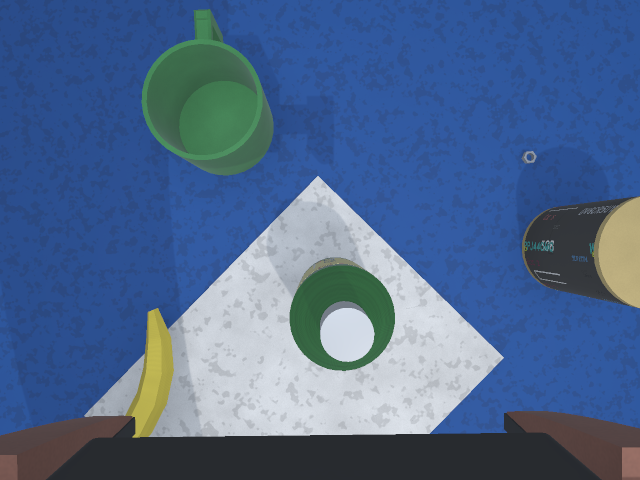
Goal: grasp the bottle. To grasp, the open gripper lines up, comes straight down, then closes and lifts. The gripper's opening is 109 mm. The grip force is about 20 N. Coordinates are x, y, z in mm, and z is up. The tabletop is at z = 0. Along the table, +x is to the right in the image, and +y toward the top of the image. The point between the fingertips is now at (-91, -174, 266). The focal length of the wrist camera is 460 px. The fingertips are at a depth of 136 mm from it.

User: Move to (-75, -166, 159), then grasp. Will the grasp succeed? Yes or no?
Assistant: Yes

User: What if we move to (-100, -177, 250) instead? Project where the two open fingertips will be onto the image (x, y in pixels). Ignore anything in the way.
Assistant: (126, 415) and (457, 411)

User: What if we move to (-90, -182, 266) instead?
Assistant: (139, 453) and (508, 449)
